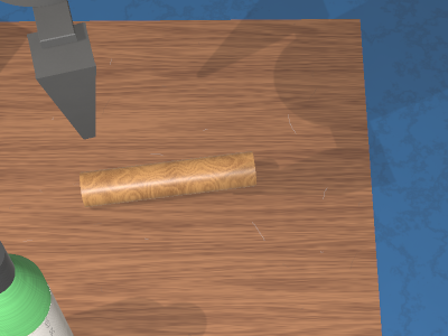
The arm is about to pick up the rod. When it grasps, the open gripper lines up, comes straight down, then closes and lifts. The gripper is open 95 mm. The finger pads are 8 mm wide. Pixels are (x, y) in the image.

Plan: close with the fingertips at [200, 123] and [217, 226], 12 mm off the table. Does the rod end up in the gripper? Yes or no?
Yes
